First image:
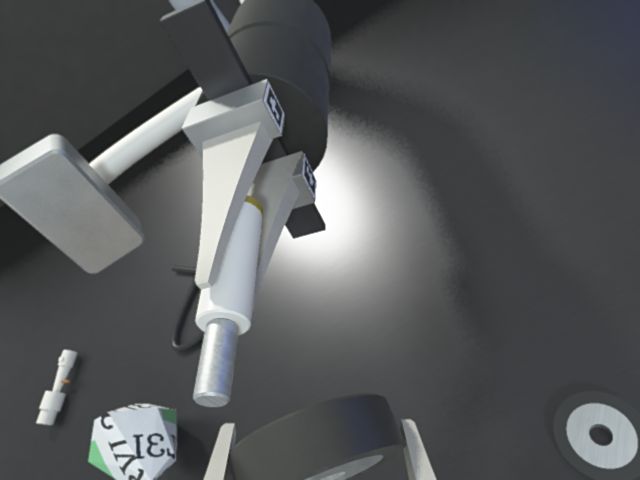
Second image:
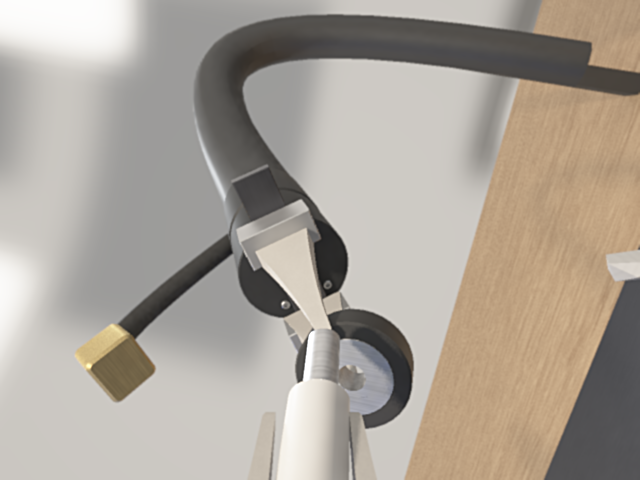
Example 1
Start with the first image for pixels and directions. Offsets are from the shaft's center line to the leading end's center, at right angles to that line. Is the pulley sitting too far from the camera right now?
No
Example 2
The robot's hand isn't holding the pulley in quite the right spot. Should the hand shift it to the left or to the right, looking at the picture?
It should shift it to the left.
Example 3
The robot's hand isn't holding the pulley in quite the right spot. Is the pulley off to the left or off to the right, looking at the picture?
It's off to the right.
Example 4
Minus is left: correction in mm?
-26.2 mm
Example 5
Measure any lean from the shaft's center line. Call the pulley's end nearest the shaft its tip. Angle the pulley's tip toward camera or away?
away
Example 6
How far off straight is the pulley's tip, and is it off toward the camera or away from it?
2°, toward the camera
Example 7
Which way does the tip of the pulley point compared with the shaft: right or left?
Left
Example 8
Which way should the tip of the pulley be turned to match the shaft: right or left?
Right
